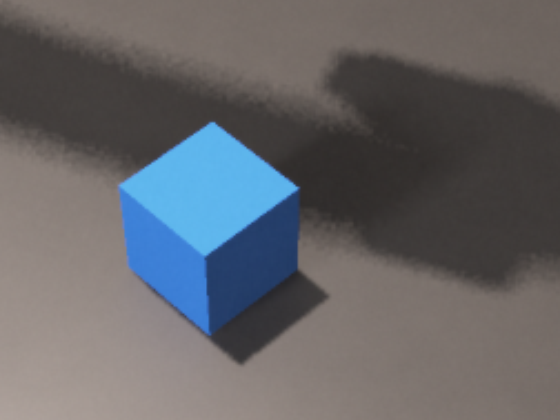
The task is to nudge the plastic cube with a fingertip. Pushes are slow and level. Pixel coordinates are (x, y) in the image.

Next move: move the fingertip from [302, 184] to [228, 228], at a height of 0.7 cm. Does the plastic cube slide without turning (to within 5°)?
No.
